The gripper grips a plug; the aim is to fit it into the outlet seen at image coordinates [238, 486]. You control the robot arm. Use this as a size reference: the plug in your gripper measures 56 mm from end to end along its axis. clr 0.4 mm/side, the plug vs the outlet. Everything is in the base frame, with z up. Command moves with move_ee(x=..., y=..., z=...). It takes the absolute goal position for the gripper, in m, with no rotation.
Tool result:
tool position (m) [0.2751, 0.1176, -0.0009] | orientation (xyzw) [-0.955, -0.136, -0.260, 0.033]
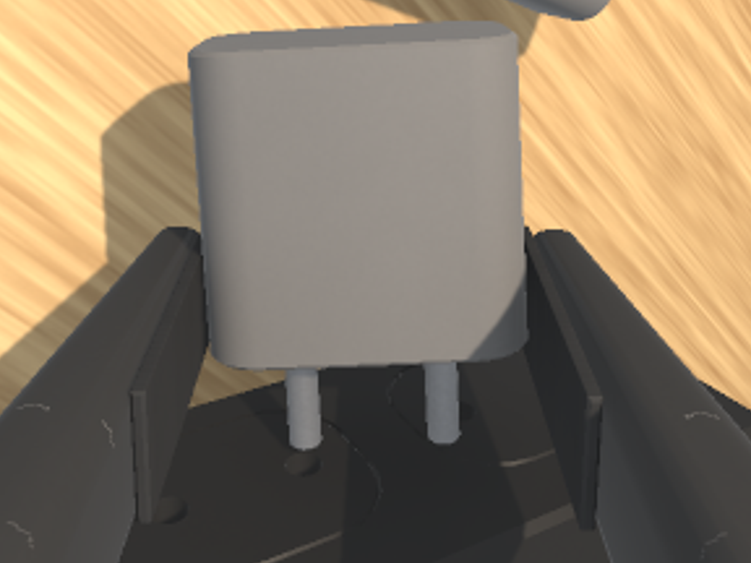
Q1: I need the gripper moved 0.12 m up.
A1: move_ee(x=0.2751, y=0.1176, z=0.1191)
